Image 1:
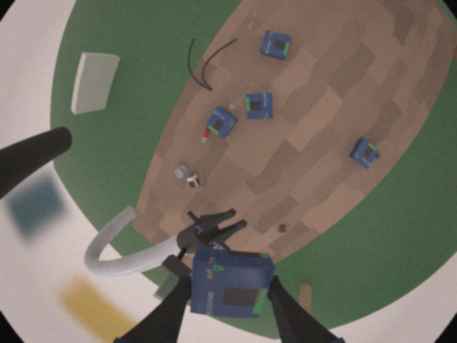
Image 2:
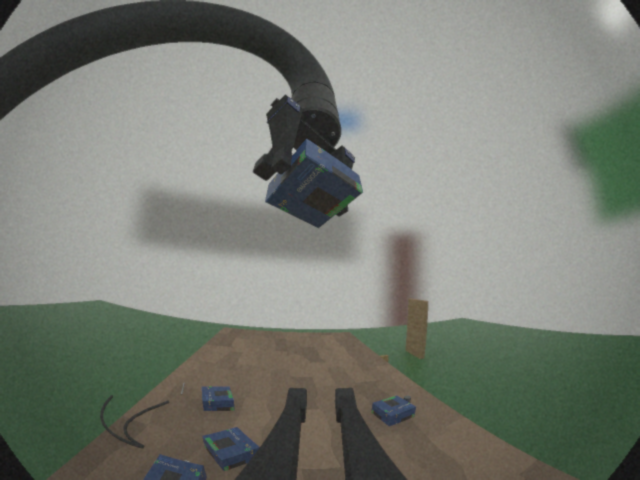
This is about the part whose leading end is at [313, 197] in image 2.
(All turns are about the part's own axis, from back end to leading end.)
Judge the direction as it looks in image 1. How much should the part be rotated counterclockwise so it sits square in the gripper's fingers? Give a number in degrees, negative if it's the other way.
8
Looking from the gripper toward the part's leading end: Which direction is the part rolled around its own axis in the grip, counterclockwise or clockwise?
Clockwise
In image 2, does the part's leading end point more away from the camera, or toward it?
Toward
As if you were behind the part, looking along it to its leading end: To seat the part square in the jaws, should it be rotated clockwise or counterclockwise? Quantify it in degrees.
Counterclockwise, 8°
